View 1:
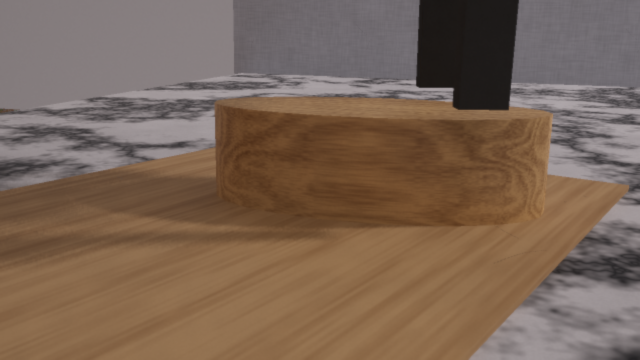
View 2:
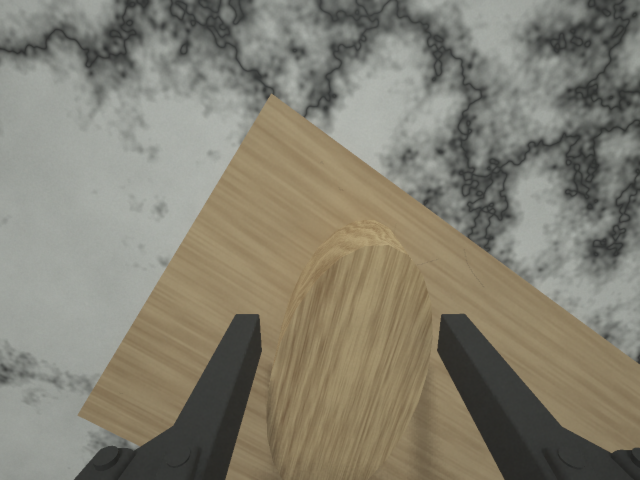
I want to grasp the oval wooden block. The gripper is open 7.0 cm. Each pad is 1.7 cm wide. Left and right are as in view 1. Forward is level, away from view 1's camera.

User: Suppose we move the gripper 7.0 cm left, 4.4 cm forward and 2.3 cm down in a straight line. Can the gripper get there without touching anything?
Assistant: No.
